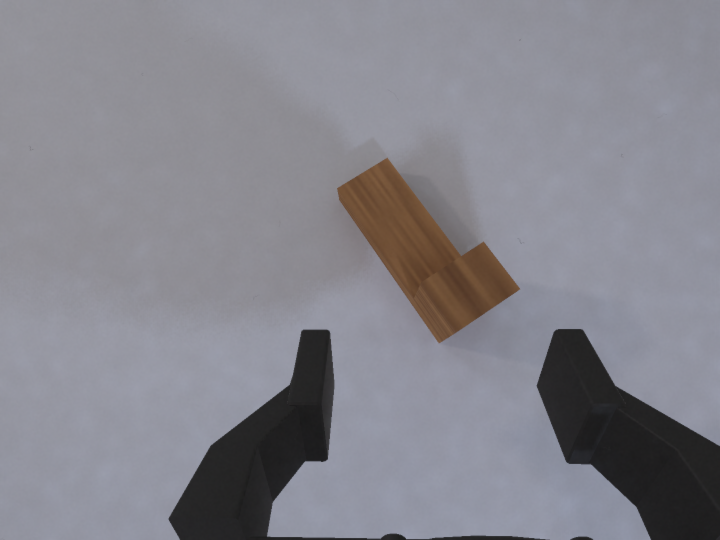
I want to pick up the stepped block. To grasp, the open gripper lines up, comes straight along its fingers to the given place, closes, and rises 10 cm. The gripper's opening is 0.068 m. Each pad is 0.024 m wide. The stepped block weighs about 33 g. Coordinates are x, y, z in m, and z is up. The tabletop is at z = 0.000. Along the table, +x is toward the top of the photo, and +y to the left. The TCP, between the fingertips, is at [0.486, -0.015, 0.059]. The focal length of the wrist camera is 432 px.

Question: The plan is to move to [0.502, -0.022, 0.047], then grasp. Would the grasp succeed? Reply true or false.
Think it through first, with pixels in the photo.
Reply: Open fingertips: [356, 316] and [548, 316]
Their height above the table: 0.047 m
Way in: clear.
The fingers overlap it by 0.003 m from their tips.
They meet a corner or a slope.
That's too steep for friction to hold.
Answer: false

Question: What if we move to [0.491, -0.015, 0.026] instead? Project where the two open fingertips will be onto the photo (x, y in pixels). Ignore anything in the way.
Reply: [340, 351] and [511, 351]

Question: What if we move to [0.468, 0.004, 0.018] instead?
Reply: [295, 411] and [463, 412]

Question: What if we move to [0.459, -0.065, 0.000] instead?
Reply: [459, 429] and [618, 430]

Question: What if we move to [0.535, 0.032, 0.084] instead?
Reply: [174, 192] and [399, 189]

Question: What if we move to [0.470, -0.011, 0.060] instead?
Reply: [320, 412] and [539, 413]
